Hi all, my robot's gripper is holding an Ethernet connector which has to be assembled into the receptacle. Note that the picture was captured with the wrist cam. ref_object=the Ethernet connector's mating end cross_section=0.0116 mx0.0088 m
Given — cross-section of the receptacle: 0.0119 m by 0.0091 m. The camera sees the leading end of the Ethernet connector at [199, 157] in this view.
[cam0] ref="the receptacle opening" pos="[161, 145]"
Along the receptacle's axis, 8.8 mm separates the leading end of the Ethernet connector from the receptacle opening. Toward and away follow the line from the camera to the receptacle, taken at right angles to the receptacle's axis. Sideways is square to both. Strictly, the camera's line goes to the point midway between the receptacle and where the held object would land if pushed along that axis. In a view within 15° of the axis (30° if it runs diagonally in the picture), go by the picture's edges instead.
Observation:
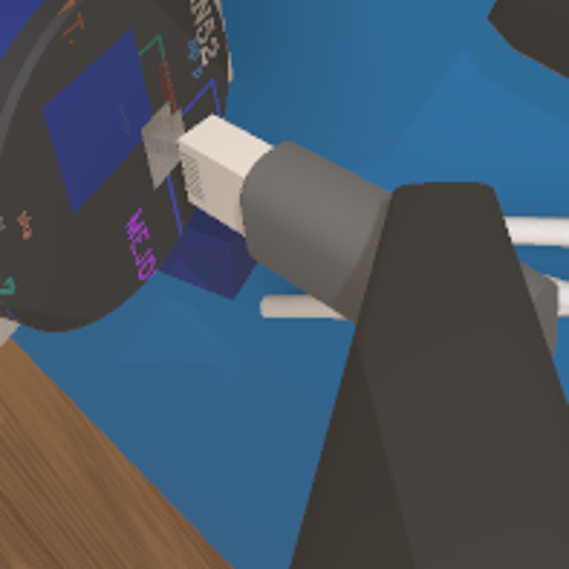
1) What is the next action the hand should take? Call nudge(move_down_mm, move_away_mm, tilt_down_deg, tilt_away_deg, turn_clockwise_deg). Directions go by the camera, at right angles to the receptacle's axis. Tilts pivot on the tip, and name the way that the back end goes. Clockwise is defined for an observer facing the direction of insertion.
nudge(-0.3, 3.1, -12, 11, -2)
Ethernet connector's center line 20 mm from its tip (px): [298, 214]
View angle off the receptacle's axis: 58 degrees
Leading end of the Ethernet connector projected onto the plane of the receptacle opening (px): [150, 144]
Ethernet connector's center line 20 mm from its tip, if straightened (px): [321, 187]
